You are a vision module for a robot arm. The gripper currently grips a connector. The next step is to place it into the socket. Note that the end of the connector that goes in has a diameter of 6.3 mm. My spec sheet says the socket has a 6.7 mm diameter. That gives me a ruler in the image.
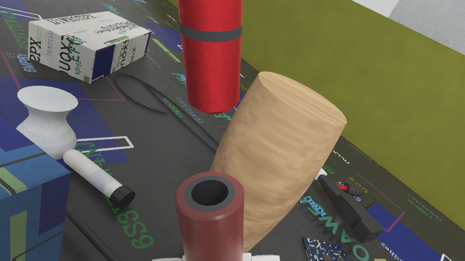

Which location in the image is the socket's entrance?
(210, 192)

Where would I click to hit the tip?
(214, 105)

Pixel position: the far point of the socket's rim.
(209, 180)

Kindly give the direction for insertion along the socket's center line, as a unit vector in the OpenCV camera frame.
[-0.06, 0.80, 0.59]

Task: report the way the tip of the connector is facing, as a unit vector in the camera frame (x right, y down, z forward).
[-0.08, 0.75, 0.65]

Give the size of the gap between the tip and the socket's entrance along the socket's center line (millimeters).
20.0 mm

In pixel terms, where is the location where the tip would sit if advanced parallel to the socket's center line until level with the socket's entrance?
(219, 210)

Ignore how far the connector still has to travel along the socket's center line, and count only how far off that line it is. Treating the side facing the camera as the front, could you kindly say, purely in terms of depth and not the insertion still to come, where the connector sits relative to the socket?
In front of it

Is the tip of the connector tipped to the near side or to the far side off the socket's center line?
Far side

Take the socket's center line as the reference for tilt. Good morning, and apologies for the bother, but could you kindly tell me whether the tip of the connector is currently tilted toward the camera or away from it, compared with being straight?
Away
